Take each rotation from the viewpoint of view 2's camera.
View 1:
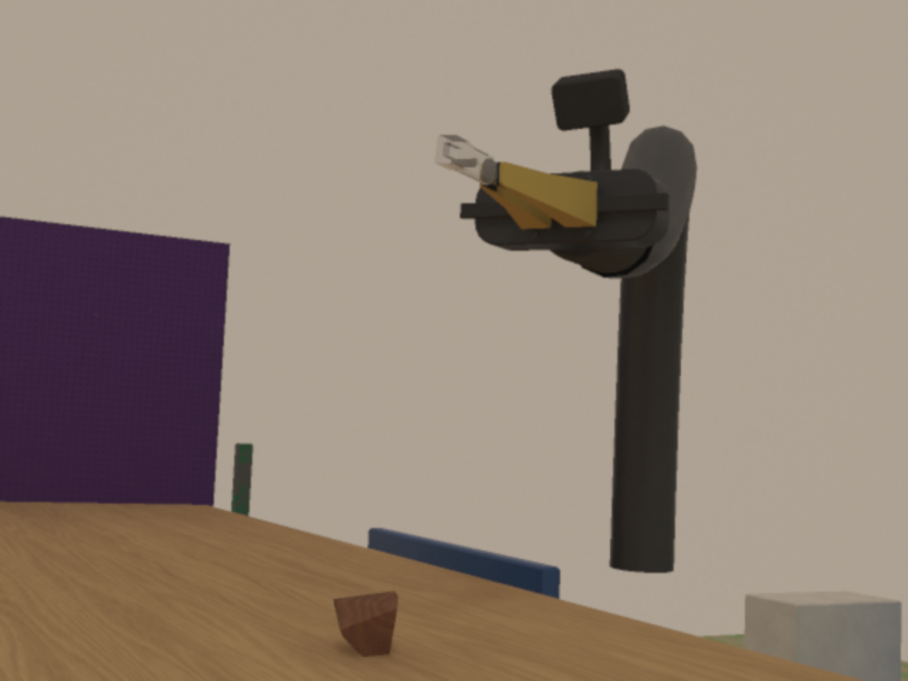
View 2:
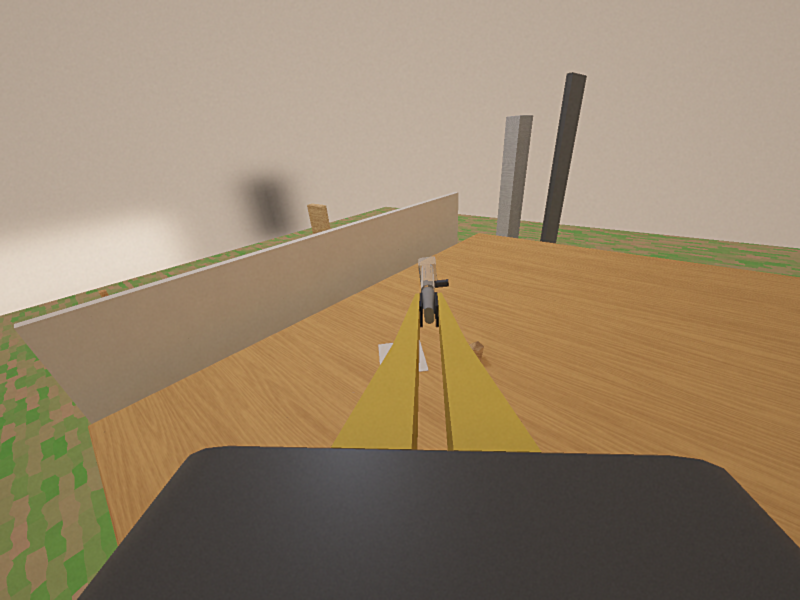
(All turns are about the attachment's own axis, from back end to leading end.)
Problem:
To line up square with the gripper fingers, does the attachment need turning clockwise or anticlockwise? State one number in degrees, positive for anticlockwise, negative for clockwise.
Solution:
-5
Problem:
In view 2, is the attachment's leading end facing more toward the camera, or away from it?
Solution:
Away
